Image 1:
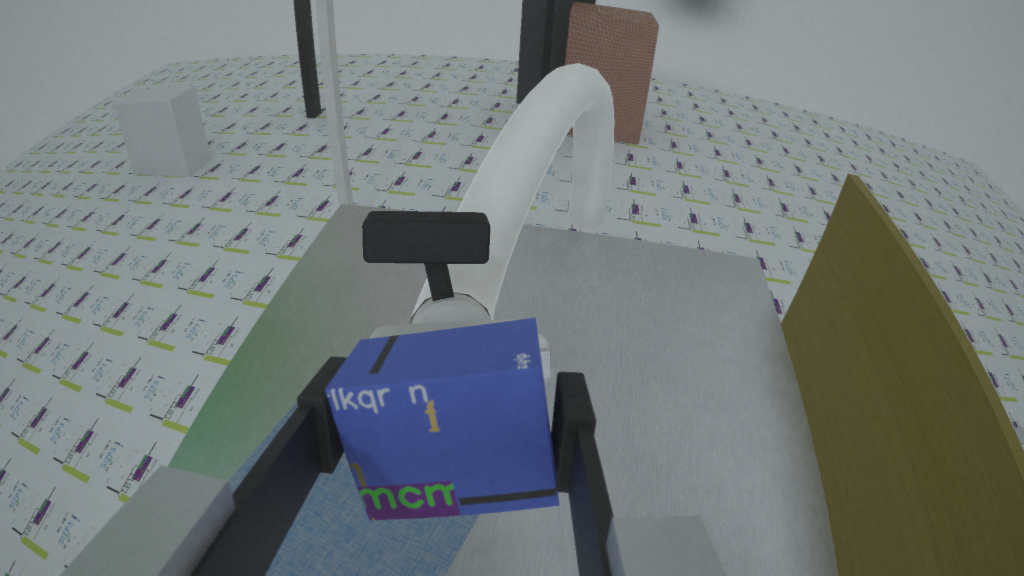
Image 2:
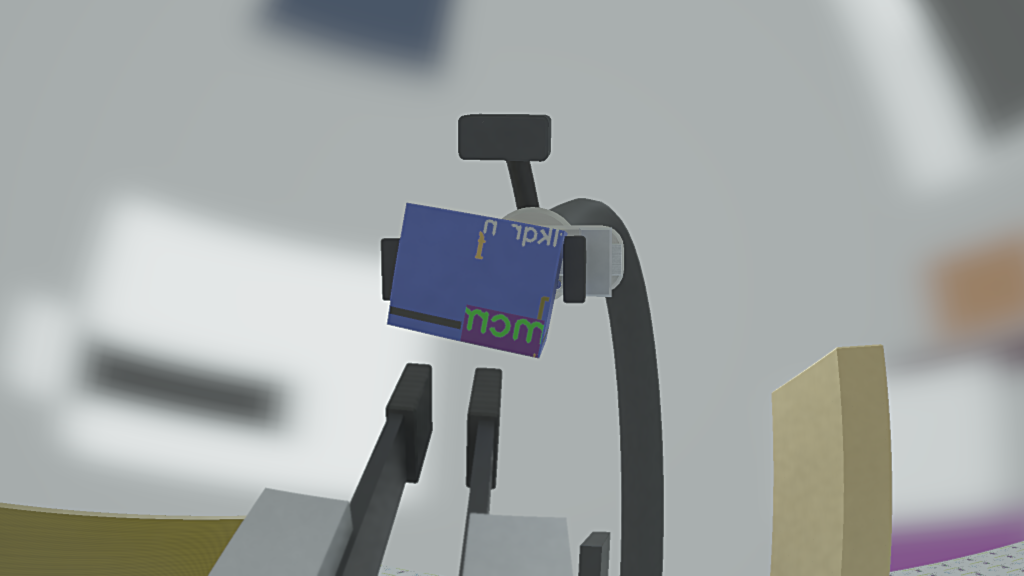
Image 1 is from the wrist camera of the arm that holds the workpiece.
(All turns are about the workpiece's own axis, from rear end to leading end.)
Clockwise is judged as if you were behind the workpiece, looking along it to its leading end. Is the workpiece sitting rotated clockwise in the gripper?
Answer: No
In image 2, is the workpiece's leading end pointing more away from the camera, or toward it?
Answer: Toward
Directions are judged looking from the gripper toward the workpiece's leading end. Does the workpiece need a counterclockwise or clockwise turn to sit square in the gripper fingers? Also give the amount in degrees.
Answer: Clockwise, 11°
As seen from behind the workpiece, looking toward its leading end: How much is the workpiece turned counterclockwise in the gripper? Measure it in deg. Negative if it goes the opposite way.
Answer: +11
